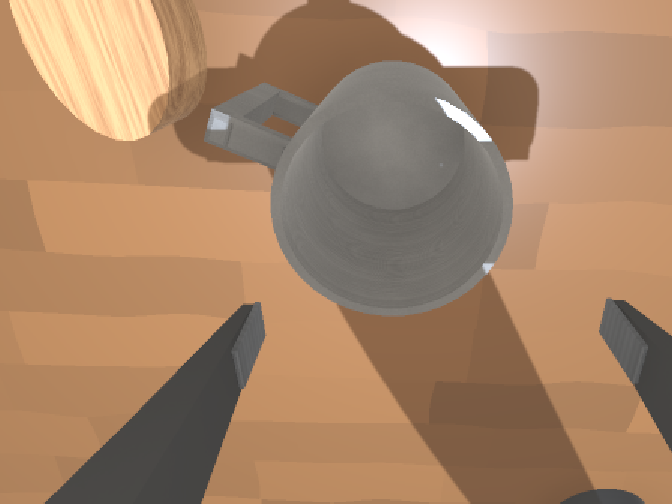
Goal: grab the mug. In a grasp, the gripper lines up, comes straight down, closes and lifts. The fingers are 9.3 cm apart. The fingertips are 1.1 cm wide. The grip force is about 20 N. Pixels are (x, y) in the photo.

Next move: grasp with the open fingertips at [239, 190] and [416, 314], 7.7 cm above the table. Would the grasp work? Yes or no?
No
